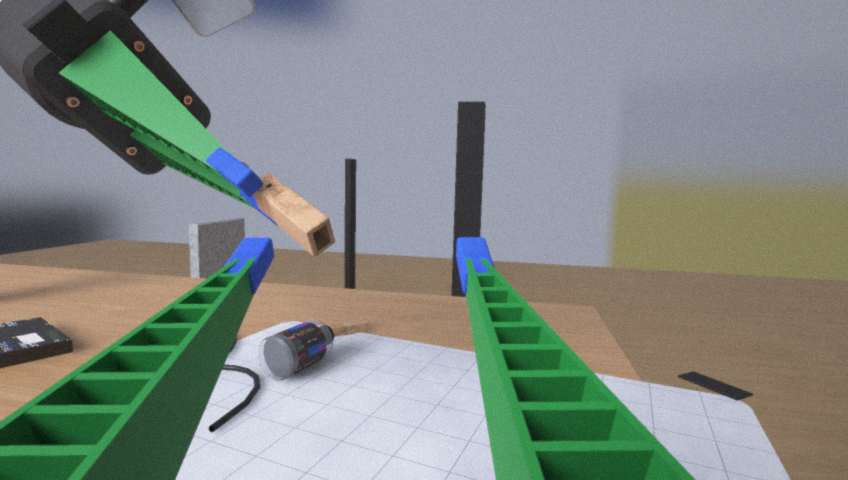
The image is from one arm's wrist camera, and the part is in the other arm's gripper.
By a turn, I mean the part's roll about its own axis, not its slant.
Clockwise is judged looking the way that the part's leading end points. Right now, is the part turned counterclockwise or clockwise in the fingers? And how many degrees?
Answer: counterclockwise, 17°

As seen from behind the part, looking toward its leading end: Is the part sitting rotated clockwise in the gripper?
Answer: no
